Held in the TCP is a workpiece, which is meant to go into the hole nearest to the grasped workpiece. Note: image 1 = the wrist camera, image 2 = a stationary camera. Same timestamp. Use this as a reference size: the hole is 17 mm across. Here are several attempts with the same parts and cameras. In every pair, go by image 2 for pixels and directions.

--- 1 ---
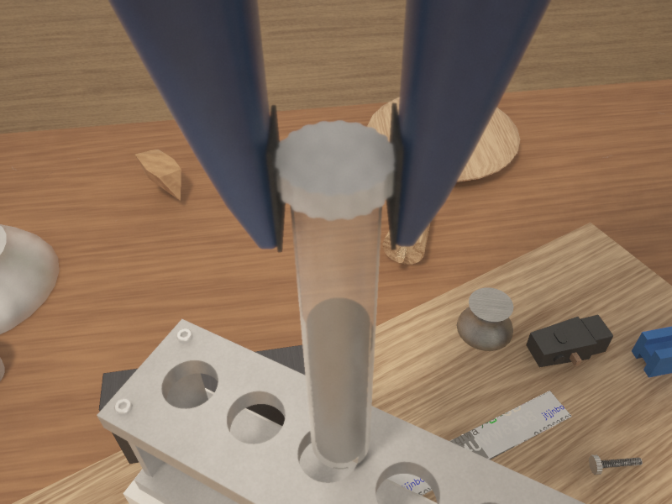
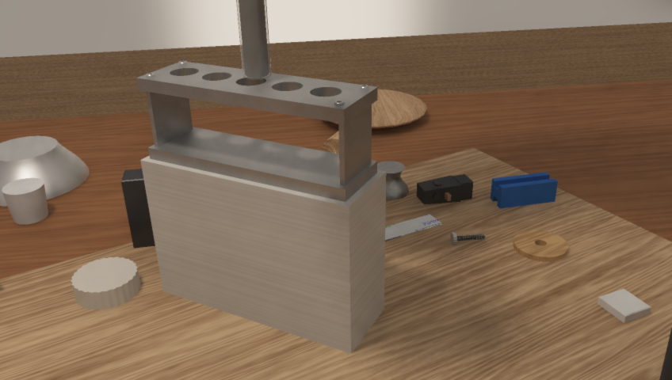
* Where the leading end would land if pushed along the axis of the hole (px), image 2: [257, 80]

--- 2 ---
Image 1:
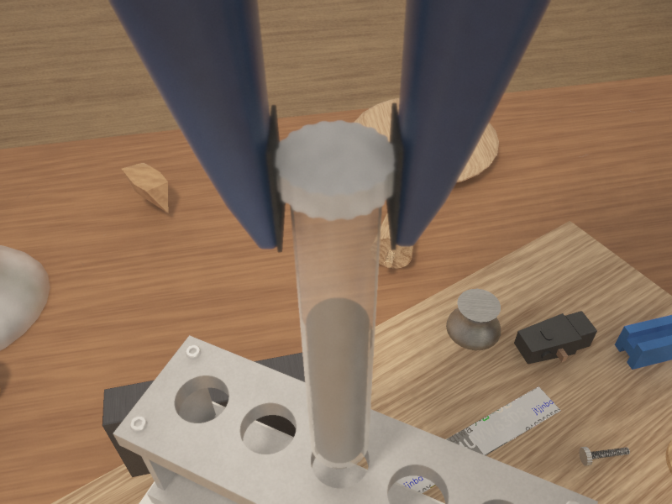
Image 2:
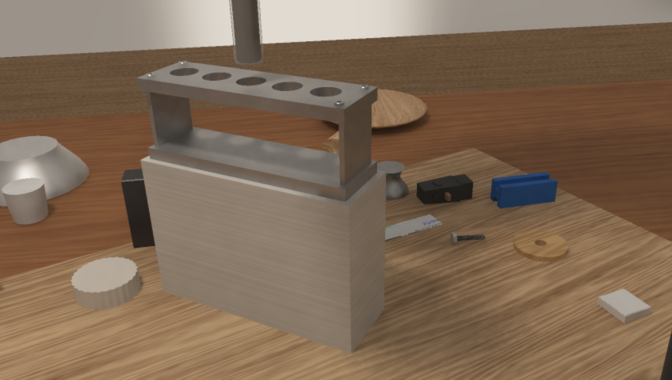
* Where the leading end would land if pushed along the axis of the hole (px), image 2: [250, 81]

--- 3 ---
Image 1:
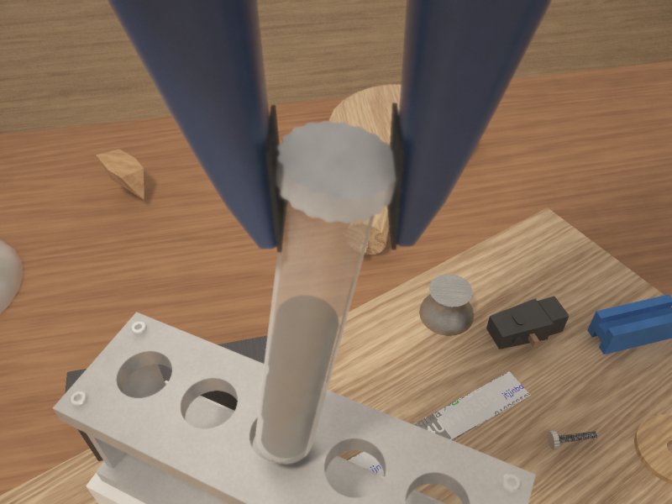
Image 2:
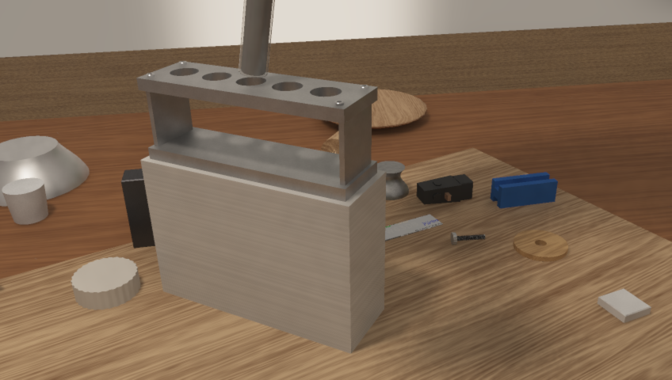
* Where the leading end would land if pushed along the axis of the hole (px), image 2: [253, 83]

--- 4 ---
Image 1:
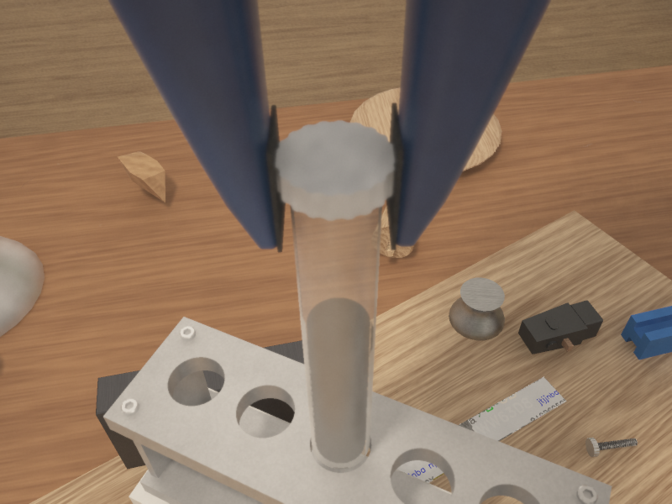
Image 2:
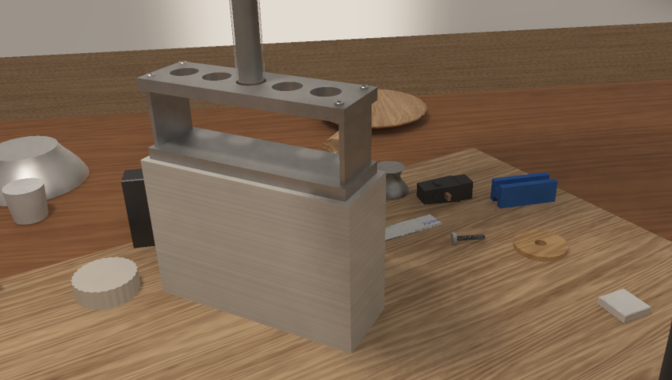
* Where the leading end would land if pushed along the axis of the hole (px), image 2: [251, 81]

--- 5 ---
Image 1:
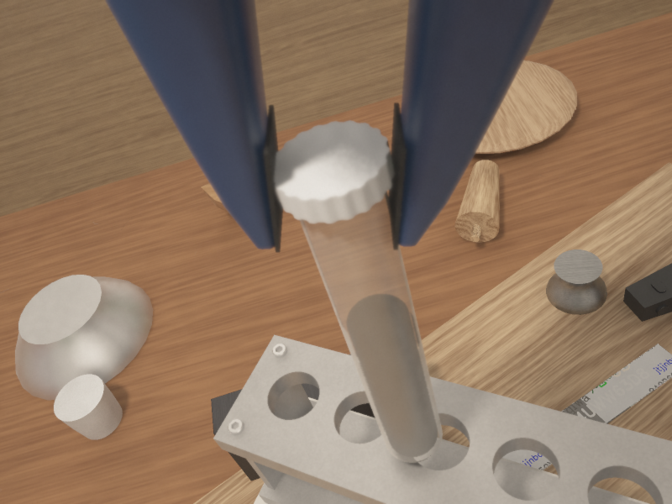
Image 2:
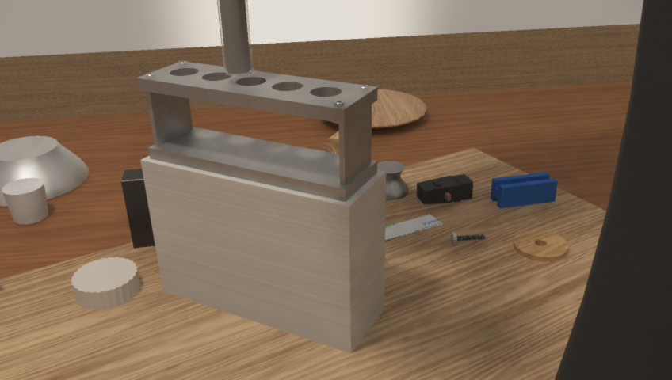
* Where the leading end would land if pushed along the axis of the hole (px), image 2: [239, 81]

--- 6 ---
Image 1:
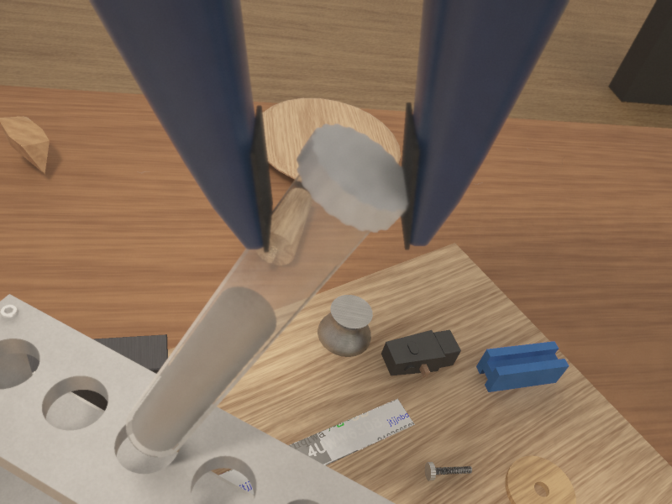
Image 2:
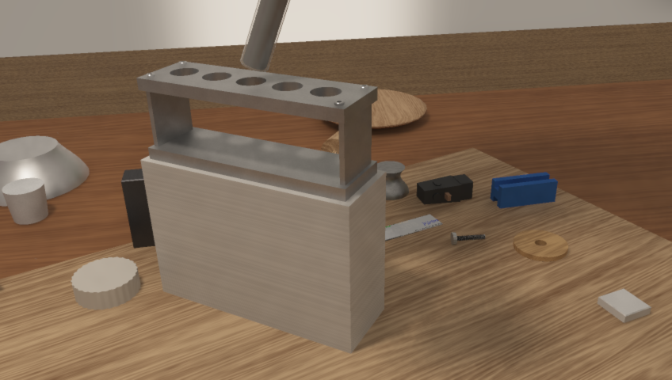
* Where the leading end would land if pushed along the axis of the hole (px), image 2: [255, 81]
